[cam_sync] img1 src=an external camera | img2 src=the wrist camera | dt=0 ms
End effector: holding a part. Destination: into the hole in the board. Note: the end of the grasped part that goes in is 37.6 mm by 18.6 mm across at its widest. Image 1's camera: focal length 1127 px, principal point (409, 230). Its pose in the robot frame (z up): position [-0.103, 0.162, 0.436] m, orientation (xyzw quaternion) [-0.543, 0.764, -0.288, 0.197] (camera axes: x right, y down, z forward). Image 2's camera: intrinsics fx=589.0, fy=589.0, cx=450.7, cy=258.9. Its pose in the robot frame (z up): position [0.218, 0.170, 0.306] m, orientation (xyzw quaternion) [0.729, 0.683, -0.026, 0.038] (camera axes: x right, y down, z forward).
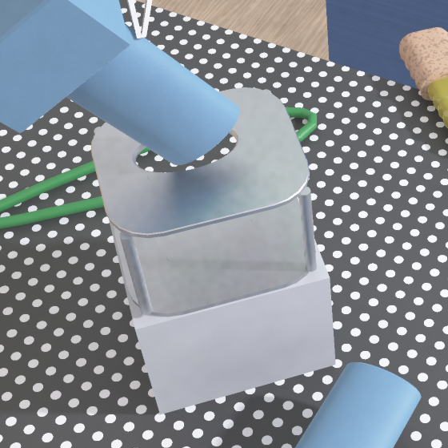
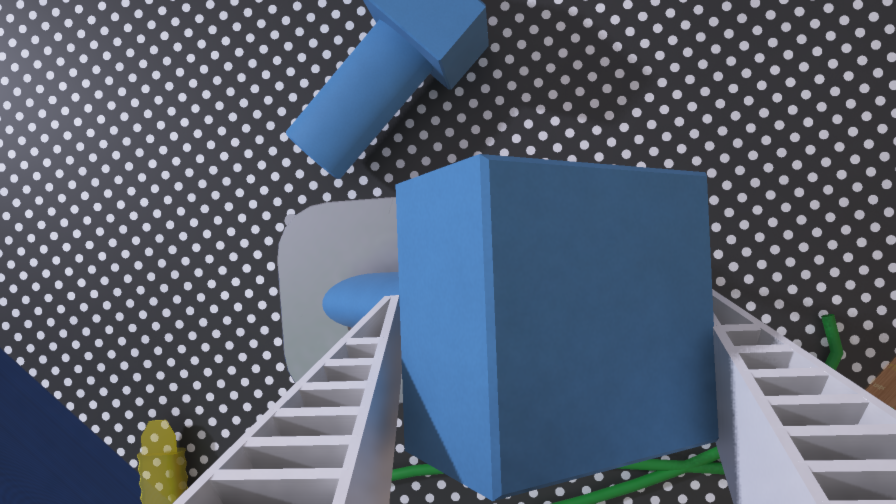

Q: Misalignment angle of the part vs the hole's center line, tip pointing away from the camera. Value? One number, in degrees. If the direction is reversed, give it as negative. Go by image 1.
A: +5
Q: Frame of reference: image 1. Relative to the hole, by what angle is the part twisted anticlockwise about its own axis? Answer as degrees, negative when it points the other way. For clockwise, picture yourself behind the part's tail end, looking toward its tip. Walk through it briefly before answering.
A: Across its tip, its midline runs from (174, 159) to (238, 111)
Matched to the hole, that would run from (174, 160) to (237, 110)
So it's rolled about 2° clockwise
Answer: -2
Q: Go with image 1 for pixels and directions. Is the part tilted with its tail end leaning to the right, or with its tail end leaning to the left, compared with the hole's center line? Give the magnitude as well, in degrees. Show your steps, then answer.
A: Tip at (205, 135)
50 mm back along its center line: (117, 75)
If it were straight, that would be at (189, 39)
The difference has a component of 77.5 px to the left
At about 2.73 px/mm, that's 77.5 / 2.73 = 28.4 mm
Its tail end leans asin(28.4 / 50) = 35° that way, so its tip points to the right
Answer: left, 35°
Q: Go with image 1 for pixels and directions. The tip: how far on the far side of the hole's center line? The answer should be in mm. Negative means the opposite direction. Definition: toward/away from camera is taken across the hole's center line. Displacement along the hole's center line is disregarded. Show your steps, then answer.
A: Tip at (205, 135), hole at (185, 148)
Gap along the axis ≈ 11.5 mm
Pushed straight in, it lands at (209, 155)
Its miss has a component of 11.5 px nearer to the camera
Scale that way ≈ 1.69 px/mm
Offset = 11.5 / 1.69 = 6.8 mm
Answer: -6.8
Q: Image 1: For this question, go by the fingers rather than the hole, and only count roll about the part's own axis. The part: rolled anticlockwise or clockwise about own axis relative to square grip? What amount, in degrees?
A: clockwise, 1°
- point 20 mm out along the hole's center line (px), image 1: (179, 112)
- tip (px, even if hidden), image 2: (376, 300)
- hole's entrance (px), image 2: (408, 318)
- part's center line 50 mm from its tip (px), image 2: (450, 305)
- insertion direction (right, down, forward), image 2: [0.09, -0.02, 1.00]
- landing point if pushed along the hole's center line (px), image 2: (383, 297)
